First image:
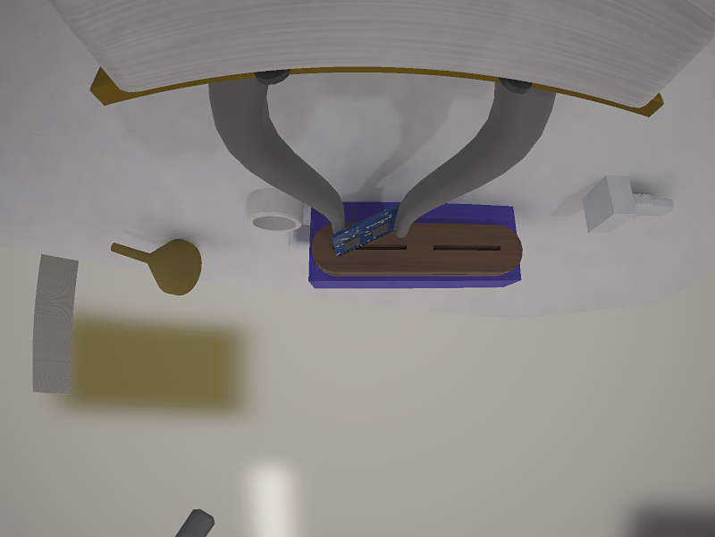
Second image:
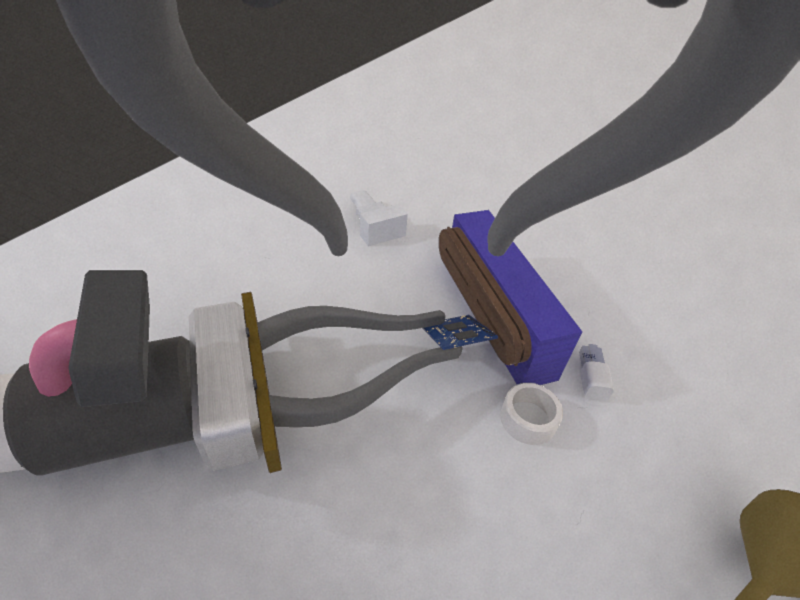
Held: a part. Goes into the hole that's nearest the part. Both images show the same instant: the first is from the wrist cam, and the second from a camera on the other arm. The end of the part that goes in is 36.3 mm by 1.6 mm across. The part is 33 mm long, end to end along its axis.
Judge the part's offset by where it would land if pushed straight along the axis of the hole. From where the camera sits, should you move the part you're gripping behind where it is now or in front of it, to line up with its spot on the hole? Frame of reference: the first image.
In front
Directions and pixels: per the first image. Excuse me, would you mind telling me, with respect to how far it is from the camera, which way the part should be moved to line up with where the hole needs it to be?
Nearer the camera
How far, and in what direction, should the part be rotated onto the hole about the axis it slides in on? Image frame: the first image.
26 degrees clockwise
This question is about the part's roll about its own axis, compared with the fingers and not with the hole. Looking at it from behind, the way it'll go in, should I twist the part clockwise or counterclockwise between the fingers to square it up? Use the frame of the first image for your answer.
clockwise
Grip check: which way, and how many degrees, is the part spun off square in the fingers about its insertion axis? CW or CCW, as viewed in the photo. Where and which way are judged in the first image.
CCW 26°
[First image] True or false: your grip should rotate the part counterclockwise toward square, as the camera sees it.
False
